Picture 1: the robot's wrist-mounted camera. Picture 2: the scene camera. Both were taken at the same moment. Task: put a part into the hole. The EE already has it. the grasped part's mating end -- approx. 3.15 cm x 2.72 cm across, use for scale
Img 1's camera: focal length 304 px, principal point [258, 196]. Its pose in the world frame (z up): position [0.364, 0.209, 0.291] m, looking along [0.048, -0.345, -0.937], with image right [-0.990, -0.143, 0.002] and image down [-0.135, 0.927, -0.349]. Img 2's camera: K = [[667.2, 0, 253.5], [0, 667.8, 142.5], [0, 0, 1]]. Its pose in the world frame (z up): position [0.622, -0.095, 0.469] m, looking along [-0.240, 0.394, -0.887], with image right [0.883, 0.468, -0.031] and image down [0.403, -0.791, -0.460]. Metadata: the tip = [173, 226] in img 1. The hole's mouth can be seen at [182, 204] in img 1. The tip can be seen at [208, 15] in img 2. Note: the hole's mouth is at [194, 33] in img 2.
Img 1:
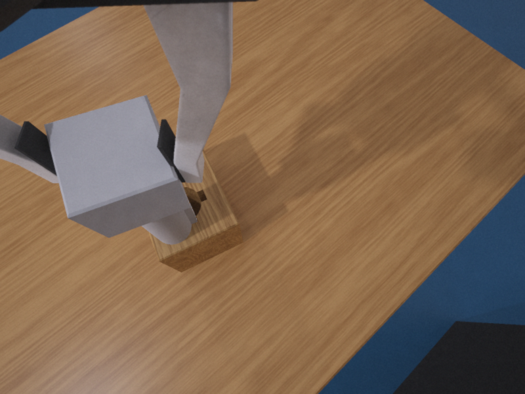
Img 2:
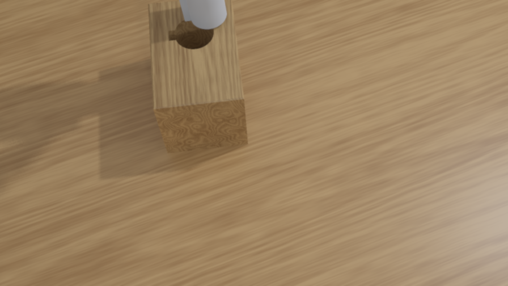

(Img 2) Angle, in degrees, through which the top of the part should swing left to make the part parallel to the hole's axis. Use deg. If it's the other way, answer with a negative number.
-3

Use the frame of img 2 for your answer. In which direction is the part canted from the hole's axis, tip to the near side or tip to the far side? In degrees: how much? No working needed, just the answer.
Near side, 4 degrees

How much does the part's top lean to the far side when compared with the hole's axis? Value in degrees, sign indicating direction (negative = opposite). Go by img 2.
+4

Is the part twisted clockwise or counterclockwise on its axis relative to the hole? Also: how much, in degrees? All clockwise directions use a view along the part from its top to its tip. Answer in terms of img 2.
Clockwise, 3 degrees

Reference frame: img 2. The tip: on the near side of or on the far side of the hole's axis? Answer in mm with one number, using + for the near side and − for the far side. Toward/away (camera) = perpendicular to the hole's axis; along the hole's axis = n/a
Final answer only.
-13.0
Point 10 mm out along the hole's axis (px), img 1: [178, 200]
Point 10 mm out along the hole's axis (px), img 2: [192, 24]
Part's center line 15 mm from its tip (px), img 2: [205, 1]
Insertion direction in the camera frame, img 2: [0.03, 0.46, 0.89]
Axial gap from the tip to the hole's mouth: 1.7 mm
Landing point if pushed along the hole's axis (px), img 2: [208, 16]
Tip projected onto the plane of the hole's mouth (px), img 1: [173, 226]

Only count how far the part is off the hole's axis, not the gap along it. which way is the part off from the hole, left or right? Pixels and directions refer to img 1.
left

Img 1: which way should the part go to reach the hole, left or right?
right

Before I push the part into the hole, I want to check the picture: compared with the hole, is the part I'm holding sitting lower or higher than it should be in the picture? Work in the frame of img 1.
lower

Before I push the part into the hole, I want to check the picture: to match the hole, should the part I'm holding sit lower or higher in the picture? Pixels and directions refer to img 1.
higher
